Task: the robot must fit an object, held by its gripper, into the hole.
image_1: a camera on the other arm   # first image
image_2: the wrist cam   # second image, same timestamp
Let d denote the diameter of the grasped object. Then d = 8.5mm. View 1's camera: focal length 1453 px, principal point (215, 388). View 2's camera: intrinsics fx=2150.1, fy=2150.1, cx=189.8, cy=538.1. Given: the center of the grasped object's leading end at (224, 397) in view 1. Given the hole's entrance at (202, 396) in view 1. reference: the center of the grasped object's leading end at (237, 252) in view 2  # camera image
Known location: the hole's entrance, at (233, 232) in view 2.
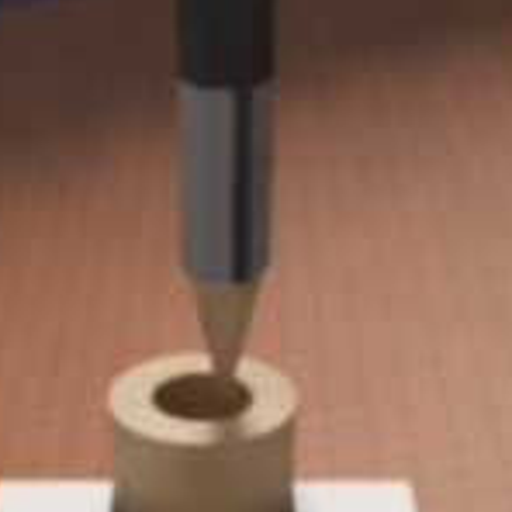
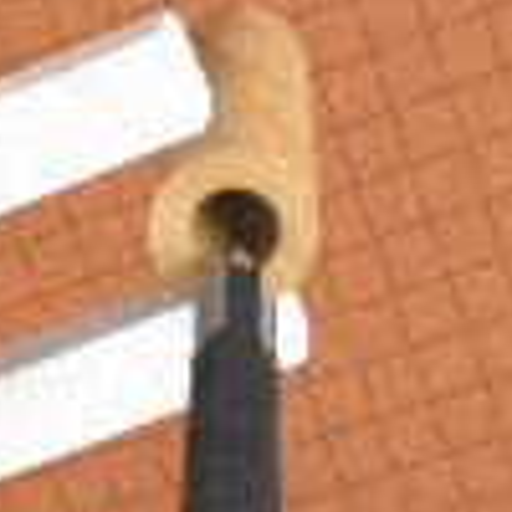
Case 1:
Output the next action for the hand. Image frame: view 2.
Shift the object 2 mm toward the camera. Then slide it straight in.
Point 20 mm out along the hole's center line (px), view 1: (201, 205)
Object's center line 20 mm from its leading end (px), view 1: (225, 206)
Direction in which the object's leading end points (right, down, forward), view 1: [0.00, 0.88, 0.47]
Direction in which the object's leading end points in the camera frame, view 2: [0.03, -0.46, 0.89]
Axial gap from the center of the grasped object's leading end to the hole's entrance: 0 mm
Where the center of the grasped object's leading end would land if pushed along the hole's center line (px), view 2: (237, 251)
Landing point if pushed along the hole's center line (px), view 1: (224, 398)
